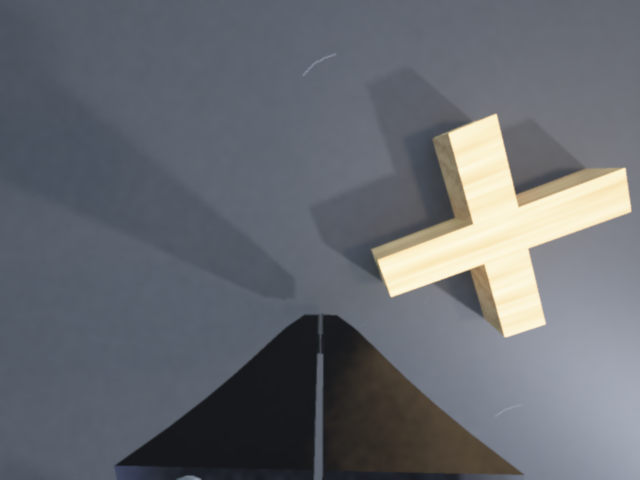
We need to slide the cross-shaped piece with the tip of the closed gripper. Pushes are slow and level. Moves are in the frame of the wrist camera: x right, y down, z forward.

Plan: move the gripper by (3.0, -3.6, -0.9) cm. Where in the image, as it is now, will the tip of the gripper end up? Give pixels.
(396, 237)

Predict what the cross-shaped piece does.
It slides, and turns clockwise by about 15° (seen from above).

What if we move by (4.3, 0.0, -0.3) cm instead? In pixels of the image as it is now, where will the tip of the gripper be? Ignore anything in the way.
(426, 325)

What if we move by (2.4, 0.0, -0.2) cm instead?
(379, 323)

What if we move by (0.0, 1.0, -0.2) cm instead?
(320, 348)

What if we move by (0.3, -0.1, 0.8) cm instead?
(327, 316)
